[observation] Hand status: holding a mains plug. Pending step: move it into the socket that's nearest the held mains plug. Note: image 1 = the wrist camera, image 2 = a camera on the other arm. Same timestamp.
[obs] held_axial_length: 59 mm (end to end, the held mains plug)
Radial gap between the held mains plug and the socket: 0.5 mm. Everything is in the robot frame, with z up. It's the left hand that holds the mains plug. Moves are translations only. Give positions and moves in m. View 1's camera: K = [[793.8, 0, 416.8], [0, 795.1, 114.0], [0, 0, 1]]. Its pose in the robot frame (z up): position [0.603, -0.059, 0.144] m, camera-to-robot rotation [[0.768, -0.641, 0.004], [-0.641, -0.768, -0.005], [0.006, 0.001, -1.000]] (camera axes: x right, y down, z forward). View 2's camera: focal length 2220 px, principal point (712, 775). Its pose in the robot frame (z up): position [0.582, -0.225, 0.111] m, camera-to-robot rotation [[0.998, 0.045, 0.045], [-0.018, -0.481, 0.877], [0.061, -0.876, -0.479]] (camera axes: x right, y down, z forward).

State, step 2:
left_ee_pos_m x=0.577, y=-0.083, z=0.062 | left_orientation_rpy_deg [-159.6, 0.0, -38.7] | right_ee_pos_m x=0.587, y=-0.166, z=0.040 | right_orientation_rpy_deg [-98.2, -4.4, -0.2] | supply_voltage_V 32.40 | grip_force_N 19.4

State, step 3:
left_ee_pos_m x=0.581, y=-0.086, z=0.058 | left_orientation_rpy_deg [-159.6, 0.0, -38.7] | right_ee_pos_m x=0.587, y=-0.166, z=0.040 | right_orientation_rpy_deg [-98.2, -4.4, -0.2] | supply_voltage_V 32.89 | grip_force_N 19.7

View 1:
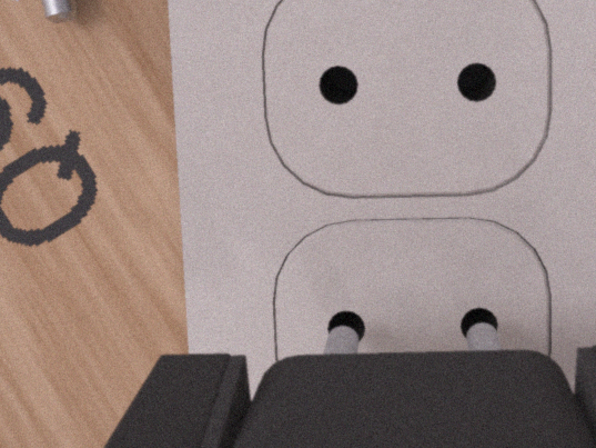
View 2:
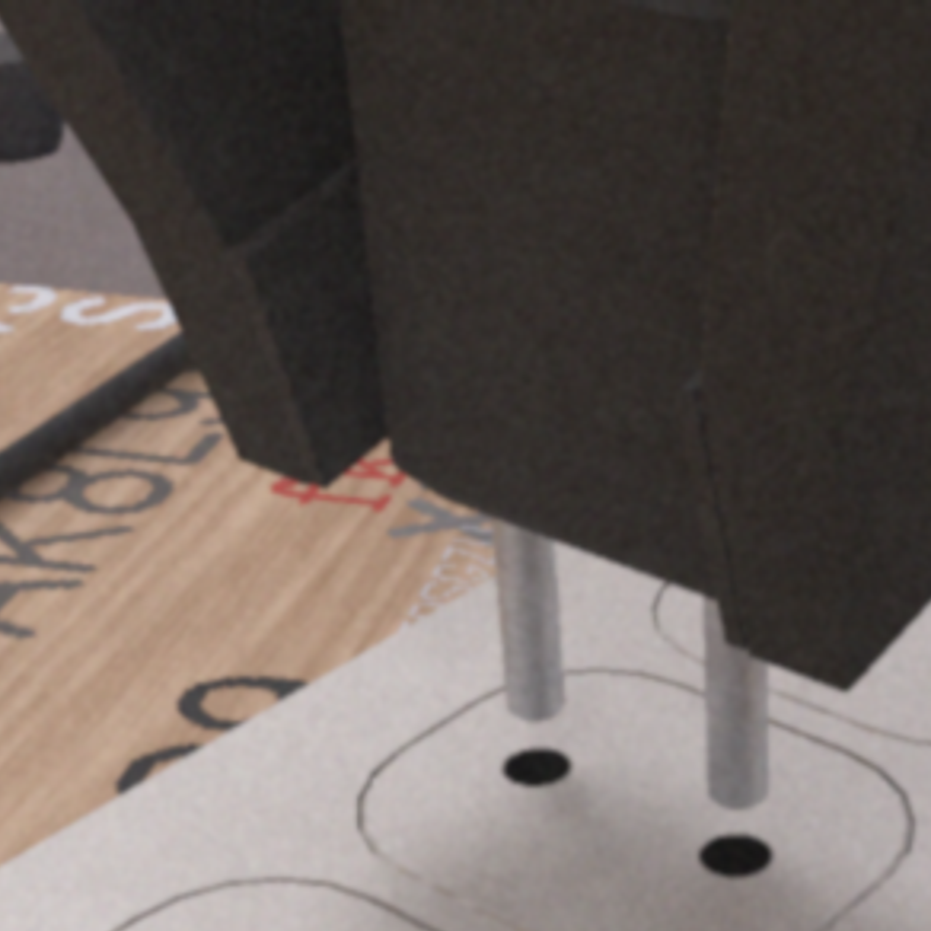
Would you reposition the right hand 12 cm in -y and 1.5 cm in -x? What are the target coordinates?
x=0.572, y=-0.286, z=0.040
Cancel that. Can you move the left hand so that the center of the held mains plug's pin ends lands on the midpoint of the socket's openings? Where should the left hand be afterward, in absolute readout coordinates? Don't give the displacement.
x=0.581, y=-0.086, z=0.053
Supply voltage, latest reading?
32.89 V
